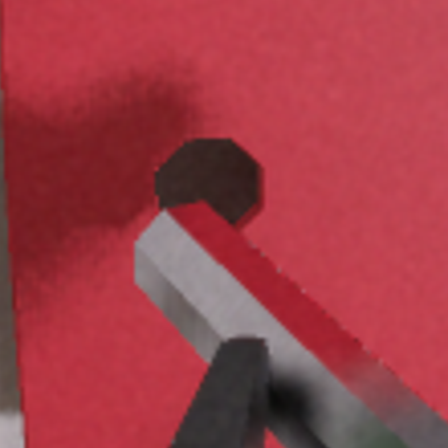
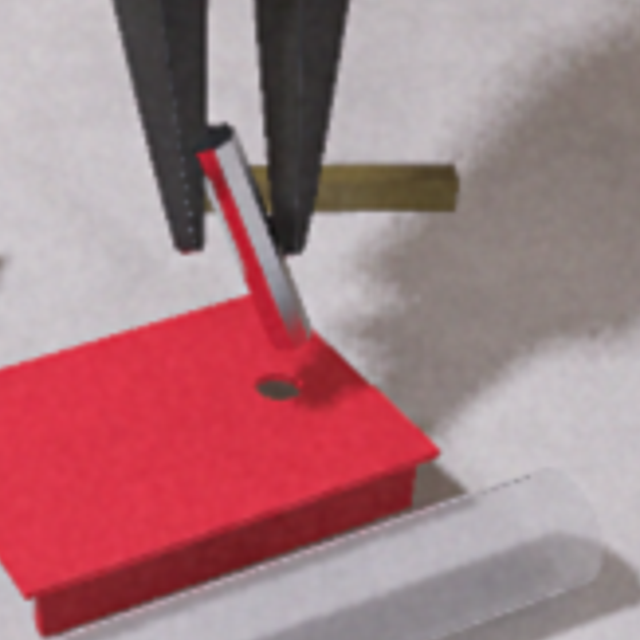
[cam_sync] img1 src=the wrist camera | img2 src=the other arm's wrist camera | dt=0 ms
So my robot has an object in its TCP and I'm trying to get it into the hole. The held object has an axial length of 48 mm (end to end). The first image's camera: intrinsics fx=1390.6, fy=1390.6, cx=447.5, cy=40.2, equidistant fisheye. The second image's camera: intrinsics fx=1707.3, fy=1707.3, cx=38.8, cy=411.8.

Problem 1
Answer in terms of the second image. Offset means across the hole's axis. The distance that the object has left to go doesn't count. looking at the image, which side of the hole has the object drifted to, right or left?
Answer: right
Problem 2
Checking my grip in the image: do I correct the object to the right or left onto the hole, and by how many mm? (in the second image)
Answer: Left, 2 mm
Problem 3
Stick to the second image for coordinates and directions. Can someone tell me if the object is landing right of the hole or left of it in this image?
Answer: It's landing right of it.
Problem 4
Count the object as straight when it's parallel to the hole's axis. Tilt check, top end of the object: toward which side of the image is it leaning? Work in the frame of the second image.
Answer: Left
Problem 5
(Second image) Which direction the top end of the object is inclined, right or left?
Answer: It is inclined to the left.
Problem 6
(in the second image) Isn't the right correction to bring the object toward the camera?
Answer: Yes
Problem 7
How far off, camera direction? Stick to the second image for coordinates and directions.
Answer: 3 mm too far from the camera.
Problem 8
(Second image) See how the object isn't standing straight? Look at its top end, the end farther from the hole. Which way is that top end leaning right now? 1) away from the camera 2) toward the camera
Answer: 2
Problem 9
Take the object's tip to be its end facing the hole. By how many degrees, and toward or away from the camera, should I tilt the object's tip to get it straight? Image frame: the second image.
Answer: 7 degrees, toward the camera.
